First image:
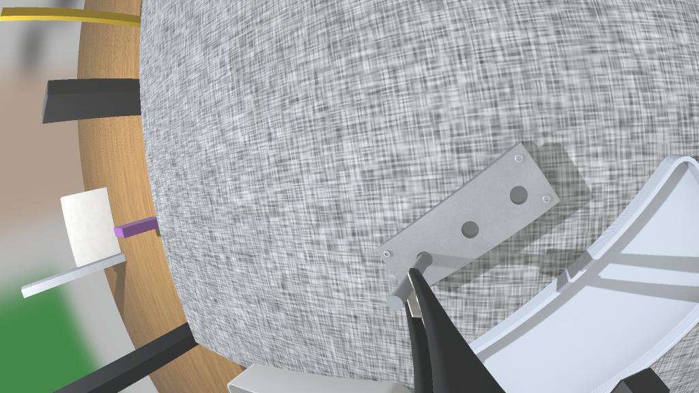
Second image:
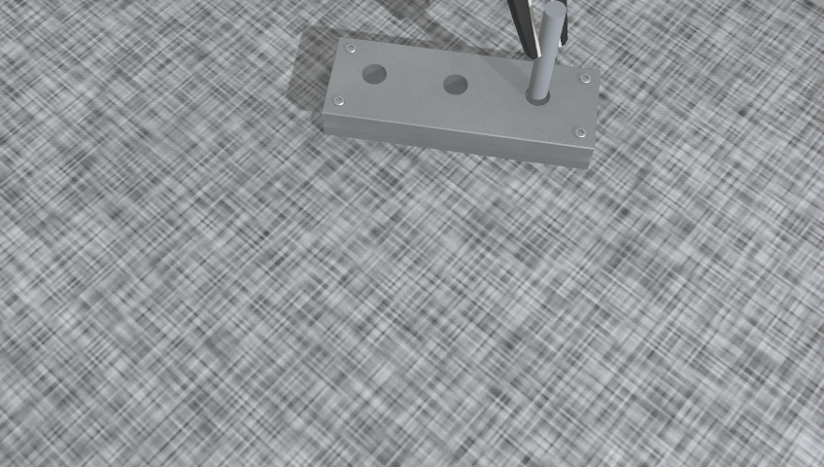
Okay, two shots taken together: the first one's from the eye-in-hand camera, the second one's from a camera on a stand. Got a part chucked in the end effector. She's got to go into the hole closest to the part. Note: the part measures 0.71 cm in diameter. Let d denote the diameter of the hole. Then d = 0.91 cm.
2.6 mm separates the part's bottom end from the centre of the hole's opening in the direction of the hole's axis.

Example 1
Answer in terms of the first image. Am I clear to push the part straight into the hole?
Yes. It's lined up and straight, so push it straight in.
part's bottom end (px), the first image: (423,260)
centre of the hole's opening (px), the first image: (424,259)
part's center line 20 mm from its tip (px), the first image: (412,276)
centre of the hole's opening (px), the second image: (537,95)
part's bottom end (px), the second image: (537,91)
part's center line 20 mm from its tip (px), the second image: (544,58)
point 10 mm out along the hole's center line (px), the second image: (541,79)
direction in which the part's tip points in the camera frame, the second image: [0.00, 0.44, 0.90]
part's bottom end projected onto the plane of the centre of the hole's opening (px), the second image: (536,95)
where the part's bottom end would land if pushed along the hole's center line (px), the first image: (424,258)
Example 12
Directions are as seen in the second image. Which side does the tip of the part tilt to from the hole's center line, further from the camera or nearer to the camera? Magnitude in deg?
0 degrees
